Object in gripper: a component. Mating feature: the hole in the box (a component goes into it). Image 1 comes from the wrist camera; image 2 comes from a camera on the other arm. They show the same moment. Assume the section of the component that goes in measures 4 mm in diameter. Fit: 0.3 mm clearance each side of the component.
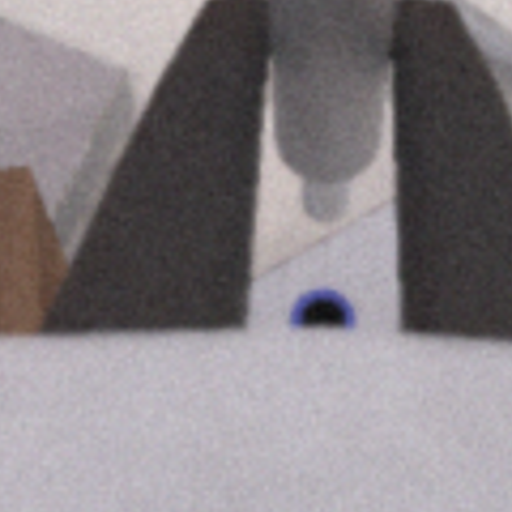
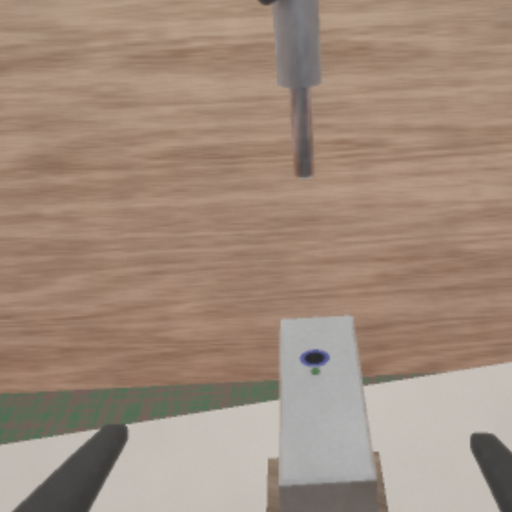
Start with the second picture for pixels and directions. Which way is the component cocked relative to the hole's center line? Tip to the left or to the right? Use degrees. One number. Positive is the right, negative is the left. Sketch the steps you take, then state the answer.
Tip at (304, 176)
30 mm back along its center line: (295, 13)
If it were straight, that would be at (295, 13)
The difference has a component of 0.3 px to the right
At about 5.78 px/mm, that's 0.3 / 5.78 = 0.1 mm
Its top leans asin(0.1 / 30) = 0° that way
Final answer: 0
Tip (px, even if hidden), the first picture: (325, 201)
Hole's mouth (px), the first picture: (323, 319)
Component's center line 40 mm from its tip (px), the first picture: (330, 27)
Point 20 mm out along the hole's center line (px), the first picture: (324, 268)
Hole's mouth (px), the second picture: (314, 358)
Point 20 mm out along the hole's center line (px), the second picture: (310, 276)
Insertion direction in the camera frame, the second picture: [0.04, 0.88, 0.47]
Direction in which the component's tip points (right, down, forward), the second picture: [0.04, 0.89, 0.46]
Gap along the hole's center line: 41.7 mm
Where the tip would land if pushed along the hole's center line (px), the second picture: (314, 358)
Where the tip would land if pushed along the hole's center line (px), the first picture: (323, 319)
